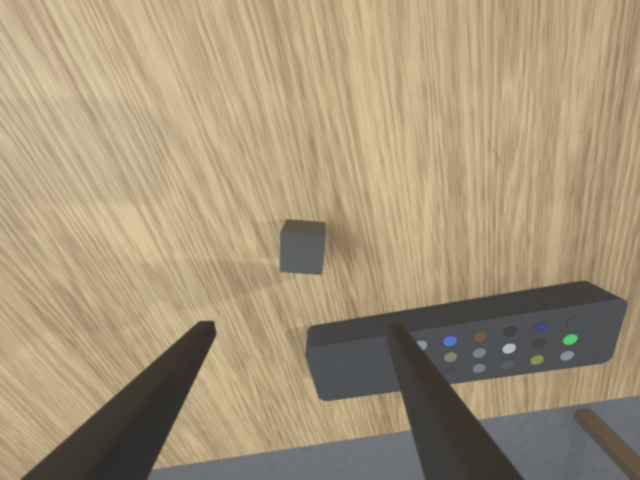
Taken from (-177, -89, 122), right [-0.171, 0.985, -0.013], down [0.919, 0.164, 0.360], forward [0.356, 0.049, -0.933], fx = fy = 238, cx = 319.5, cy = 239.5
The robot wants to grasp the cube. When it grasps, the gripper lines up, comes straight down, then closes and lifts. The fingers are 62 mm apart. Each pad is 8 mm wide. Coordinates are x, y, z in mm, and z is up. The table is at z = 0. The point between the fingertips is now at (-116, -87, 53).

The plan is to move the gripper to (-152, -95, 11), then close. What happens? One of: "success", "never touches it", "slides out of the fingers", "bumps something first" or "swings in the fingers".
never touches it

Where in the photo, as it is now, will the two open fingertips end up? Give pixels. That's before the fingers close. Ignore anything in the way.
(238, 201) and (368, 202)

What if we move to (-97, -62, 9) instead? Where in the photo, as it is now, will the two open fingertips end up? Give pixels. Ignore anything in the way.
(291, 304) and (401, 306)

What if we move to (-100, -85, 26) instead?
(241, 313) and (367, 315)

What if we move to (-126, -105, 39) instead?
(184, 274) and (340, 276)

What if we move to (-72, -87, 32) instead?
(231, 365) and (353, 367)

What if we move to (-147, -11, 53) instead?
(447, 286) and (636, 288)

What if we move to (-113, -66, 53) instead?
(271, 341) and (438, 343)

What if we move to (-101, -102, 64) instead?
(157, 376) and (340, 379)
